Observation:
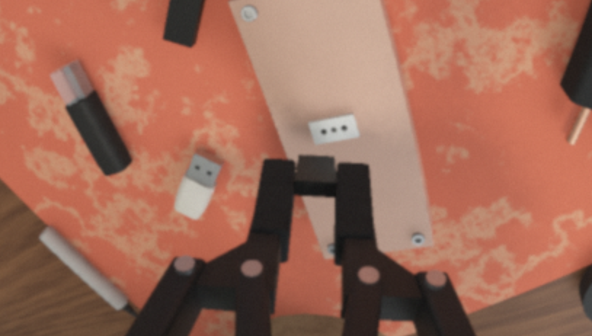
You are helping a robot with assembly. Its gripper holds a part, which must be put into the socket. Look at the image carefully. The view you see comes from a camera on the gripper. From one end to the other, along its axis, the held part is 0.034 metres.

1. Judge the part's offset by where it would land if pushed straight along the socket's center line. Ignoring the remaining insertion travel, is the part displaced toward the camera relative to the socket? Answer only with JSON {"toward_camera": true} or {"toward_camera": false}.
{"toward_camera": false}
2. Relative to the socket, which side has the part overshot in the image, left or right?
Left
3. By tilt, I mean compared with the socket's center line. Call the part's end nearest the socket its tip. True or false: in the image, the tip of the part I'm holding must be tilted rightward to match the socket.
True
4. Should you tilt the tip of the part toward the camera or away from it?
toward
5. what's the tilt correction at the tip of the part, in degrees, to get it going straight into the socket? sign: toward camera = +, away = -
+17.4°
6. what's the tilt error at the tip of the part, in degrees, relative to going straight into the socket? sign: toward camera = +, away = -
-17.4°
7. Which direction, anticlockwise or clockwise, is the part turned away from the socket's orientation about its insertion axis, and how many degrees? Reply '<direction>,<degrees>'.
clockwise,18.0
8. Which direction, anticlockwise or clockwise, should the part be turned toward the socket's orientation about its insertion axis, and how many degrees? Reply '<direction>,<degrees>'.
anticlockwise,18.0
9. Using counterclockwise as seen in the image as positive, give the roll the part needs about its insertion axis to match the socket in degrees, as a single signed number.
18.0
